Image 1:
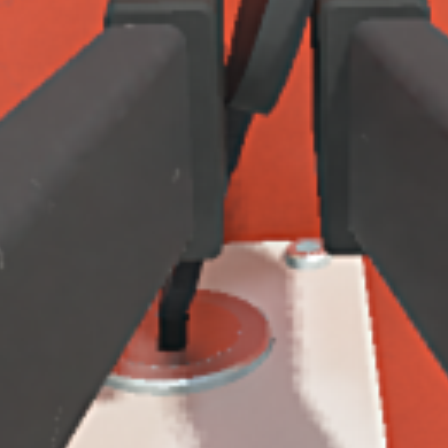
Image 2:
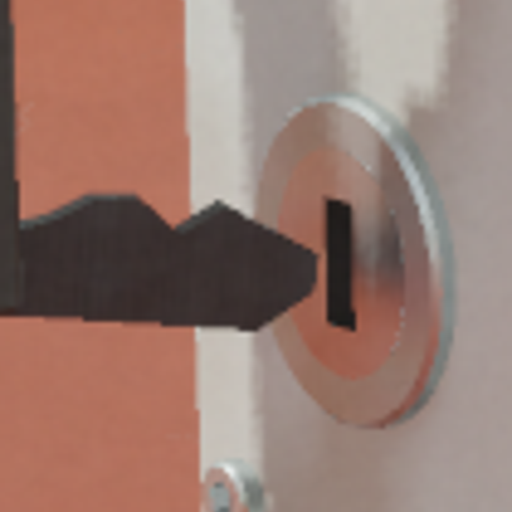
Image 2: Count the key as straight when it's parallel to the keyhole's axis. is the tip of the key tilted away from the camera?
no
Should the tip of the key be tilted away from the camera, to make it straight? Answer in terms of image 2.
Yes
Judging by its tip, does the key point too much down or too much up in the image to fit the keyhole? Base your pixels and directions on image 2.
down
